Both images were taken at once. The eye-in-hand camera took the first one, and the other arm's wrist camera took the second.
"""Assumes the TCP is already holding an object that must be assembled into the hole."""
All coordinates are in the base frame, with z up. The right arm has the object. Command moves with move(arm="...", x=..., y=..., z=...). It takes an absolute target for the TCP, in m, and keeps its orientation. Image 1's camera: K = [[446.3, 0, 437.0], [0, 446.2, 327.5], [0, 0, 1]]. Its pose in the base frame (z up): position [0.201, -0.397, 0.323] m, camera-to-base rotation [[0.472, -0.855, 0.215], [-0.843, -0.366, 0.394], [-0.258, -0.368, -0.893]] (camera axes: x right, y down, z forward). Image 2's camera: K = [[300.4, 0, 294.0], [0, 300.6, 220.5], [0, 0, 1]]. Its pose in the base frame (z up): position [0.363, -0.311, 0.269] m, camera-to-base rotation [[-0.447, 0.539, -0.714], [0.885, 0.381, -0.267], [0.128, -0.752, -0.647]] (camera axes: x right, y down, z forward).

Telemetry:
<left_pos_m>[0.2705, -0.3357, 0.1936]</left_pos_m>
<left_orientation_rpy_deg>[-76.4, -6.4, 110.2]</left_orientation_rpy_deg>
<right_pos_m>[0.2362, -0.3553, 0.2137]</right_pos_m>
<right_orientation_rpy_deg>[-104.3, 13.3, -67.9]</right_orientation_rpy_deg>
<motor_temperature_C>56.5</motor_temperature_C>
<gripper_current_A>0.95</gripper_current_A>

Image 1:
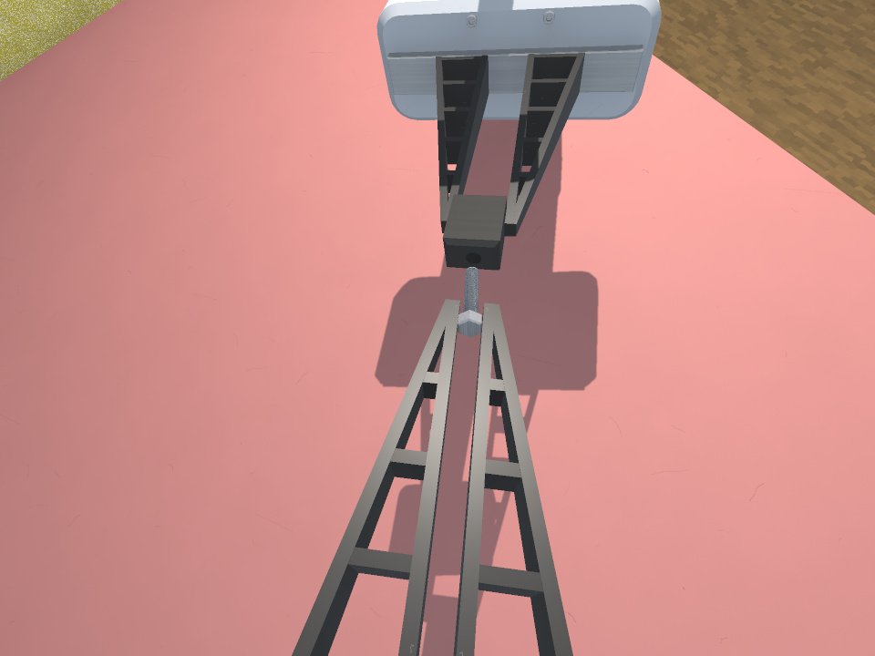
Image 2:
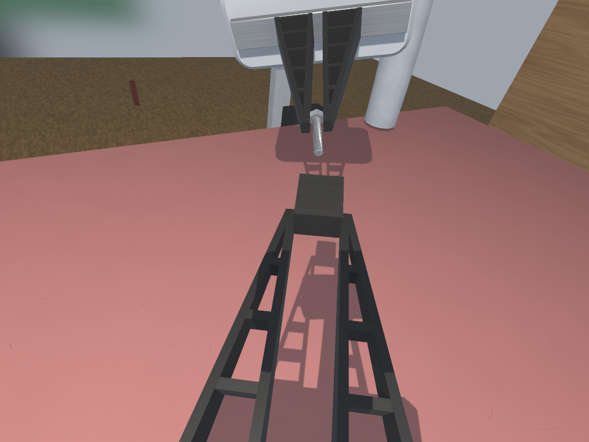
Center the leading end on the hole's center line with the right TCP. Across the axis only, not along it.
move(arm="right", x=0.2339, y=-0.3538, z=0.2073)
